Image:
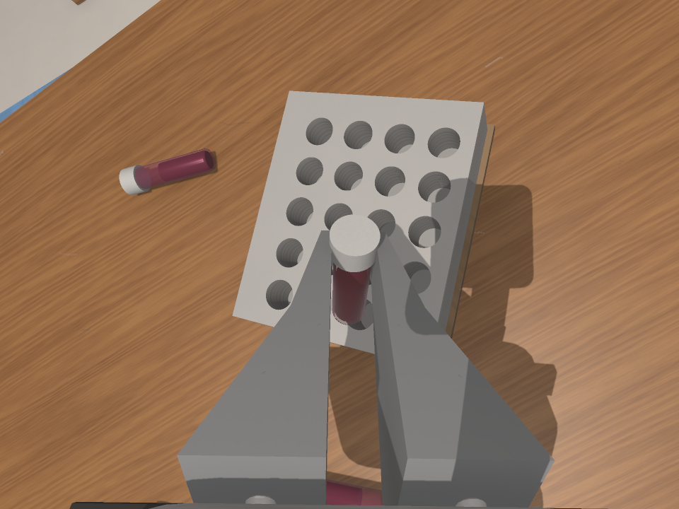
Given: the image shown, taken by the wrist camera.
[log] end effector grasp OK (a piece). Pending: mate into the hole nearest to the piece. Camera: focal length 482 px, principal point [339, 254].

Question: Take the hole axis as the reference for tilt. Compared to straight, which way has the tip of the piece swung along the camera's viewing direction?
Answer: Away from the camera

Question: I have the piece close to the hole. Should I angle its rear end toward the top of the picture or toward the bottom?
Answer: Bottom
